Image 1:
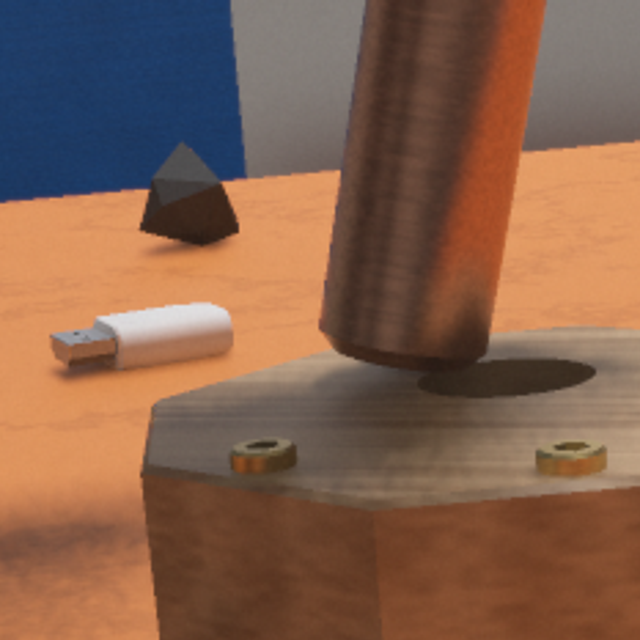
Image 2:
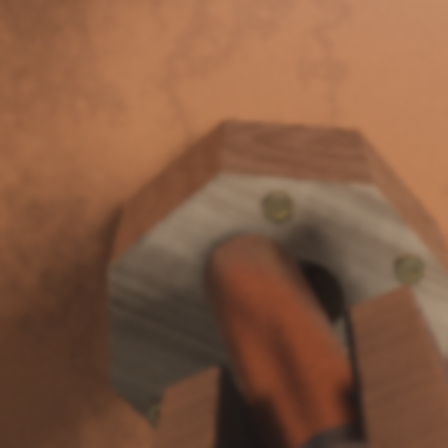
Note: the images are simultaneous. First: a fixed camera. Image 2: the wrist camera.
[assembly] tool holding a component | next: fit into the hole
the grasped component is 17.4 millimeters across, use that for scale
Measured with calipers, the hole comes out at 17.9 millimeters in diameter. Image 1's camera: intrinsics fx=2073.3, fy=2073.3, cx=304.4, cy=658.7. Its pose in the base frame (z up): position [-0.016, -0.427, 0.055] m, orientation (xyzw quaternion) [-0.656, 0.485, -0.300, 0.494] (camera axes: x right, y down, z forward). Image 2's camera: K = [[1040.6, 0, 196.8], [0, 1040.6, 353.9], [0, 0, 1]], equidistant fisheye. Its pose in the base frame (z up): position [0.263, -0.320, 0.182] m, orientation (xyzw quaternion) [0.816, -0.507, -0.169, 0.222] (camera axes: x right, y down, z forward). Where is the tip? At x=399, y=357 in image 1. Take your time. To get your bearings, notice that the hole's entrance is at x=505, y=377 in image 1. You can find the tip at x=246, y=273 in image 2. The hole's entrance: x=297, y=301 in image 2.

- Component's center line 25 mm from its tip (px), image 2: x=280, y=342
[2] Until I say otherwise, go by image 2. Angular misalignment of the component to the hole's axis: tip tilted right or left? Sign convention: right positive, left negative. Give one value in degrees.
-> -13
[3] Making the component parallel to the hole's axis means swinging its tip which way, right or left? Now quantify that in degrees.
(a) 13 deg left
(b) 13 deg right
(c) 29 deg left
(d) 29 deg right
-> b
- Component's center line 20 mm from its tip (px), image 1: x=431, y=159
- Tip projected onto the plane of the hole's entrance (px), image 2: x=246, y=268
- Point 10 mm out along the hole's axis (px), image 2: x=299, y=328
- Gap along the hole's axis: 1.7 mm
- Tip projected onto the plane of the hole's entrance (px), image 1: x=400, y=374
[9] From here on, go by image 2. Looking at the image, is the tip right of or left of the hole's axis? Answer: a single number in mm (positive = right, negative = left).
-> -9.3
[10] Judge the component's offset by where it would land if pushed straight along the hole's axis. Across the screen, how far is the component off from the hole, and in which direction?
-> 9.3 mm to the left
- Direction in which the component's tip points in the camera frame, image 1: [-0.14, 0.94, 0.31]
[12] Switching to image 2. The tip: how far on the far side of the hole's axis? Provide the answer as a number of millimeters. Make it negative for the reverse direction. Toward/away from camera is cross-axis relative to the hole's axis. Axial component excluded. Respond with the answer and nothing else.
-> -7.2
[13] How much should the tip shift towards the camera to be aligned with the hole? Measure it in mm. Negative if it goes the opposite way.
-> -7.2
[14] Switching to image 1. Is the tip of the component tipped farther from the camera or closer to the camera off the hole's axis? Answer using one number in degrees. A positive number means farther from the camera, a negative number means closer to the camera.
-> -2
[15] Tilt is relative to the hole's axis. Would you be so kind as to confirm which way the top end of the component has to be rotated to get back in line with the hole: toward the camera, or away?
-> Toward
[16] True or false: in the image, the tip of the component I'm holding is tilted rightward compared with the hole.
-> False
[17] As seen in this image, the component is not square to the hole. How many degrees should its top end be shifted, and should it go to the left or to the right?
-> 13 degrees, to the left
